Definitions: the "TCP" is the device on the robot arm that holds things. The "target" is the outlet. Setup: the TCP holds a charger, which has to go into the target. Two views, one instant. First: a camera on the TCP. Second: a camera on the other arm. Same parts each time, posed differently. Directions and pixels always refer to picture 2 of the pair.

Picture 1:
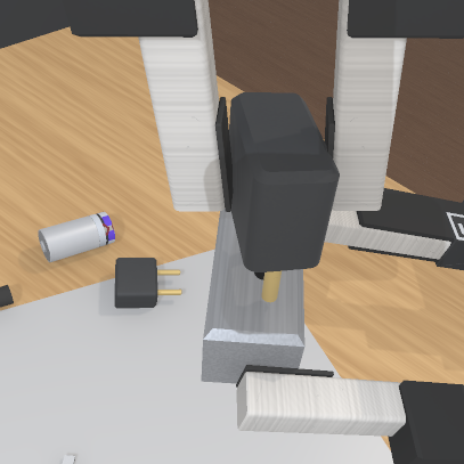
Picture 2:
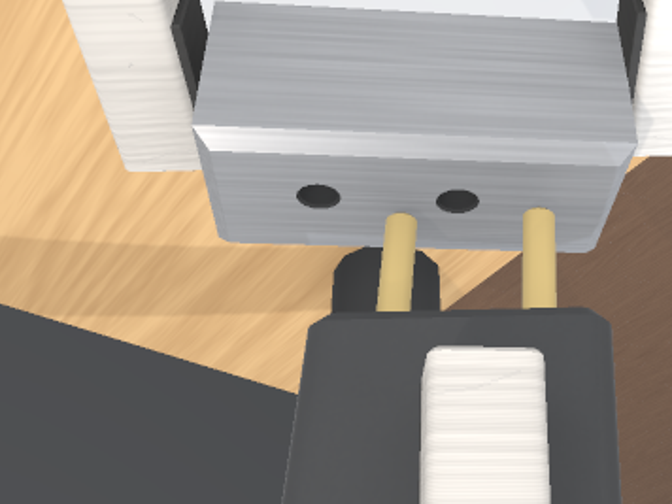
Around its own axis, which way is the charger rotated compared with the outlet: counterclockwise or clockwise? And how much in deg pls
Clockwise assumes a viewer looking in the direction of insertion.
counterclockwise, 12.9 deg
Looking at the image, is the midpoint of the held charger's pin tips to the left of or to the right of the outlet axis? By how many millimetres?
right, 11.1 mm
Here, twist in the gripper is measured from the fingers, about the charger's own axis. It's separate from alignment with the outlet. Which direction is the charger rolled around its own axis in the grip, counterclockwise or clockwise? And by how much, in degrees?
counterclockwise, 13.3 deg
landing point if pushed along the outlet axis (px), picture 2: (469, 204)
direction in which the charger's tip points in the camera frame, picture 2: [0.04, -0.82, 0.57]

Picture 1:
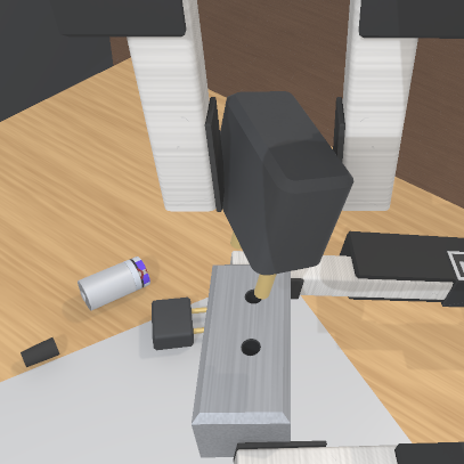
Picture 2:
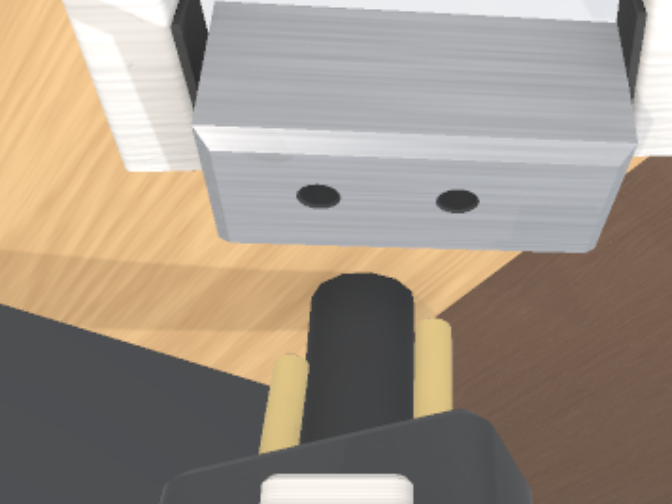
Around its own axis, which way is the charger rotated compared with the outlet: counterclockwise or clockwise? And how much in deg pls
counterclockwise, 24.7 deg
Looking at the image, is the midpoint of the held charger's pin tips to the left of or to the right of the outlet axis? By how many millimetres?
left, 2.8 mm
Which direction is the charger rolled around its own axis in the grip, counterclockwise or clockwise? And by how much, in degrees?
counterclockwise, 24.9 deg
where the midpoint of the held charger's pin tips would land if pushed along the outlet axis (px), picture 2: (368, 198)
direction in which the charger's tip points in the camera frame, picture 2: [-0.03, -0.66, 0.75]

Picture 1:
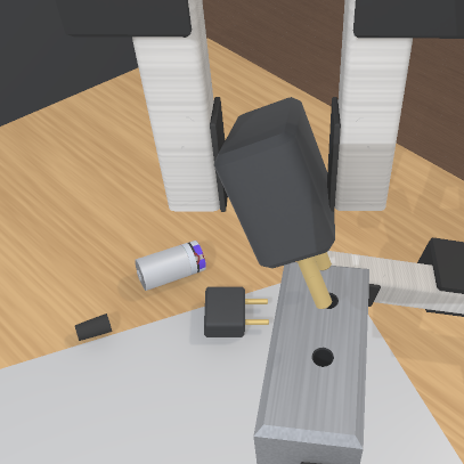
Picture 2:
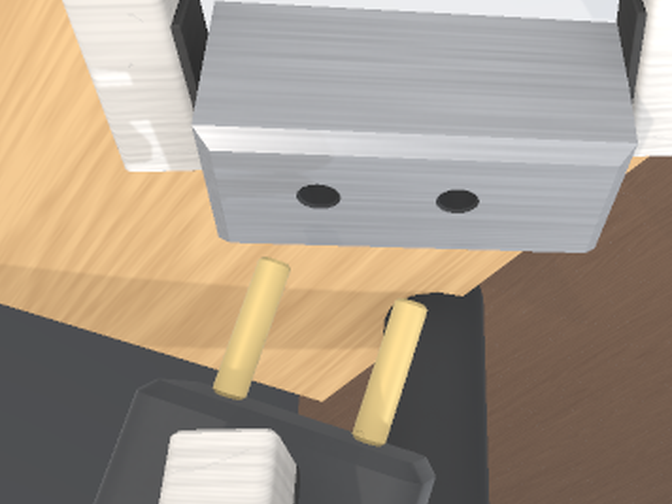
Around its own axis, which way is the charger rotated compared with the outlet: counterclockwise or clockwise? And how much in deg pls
counterclockwise, 7.4 deg
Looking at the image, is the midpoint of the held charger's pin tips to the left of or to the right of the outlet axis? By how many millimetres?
left, 5.5 mm
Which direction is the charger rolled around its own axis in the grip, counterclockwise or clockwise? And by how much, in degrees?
clockwise, 3.6 deg
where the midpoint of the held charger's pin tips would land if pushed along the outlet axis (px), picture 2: (348, 202)
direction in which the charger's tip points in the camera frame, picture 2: [0.29, -0.93, 0.21]

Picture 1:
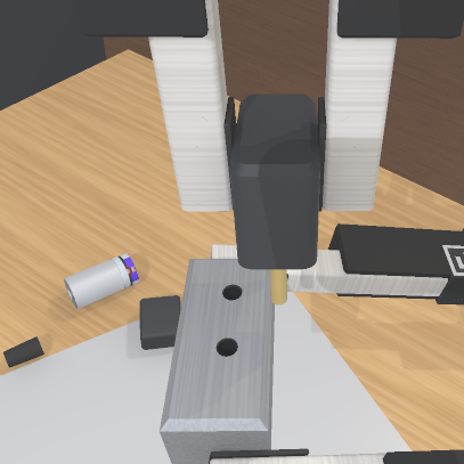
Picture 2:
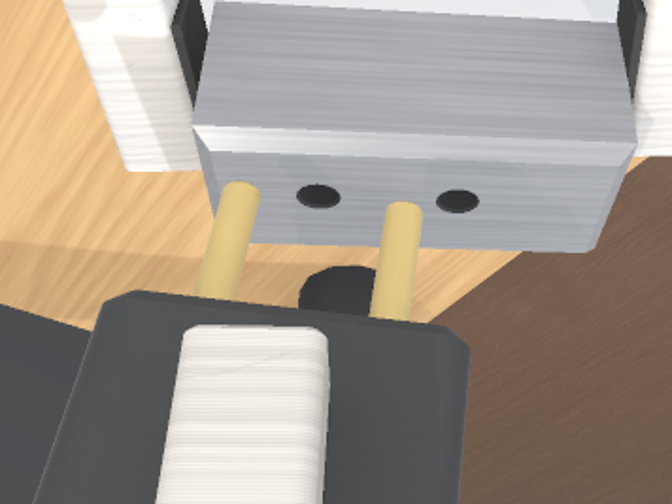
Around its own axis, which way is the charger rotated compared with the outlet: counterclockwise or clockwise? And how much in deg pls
0.0 deg
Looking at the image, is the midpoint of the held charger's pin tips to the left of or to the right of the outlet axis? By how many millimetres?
left, 8.0 mm
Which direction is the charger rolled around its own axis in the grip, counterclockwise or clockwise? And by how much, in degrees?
0.0 deg
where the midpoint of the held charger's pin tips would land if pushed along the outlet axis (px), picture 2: (329, 132)
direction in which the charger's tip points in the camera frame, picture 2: [0.08, -0.82, 0.57]

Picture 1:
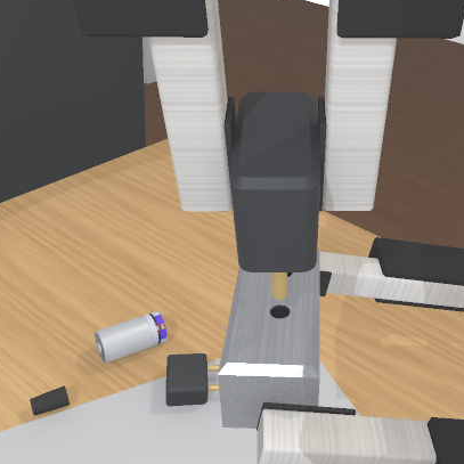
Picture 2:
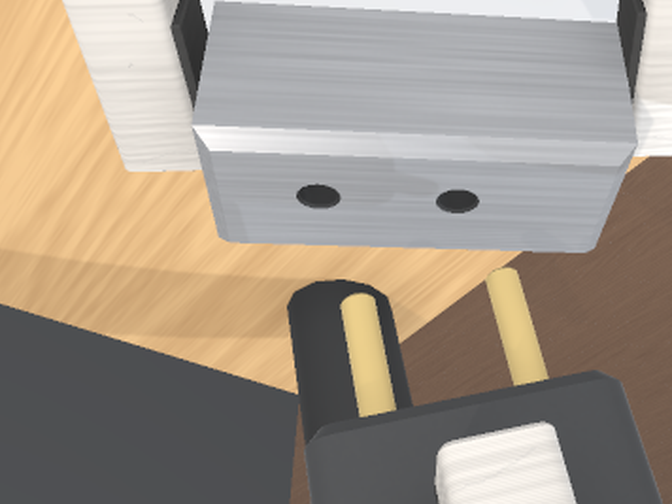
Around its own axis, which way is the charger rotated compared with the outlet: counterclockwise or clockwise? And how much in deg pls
counterclockwise, 2.5 deg
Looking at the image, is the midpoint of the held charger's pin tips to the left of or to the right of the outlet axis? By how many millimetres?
right, 5.7 mm
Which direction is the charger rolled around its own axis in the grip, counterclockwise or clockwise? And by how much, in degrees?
0.0 deg
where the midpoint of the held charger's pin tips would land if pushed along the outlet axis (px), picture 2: (429, 201)
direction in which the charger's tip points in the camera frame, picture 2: [-0.23, -0.82, 0.53]
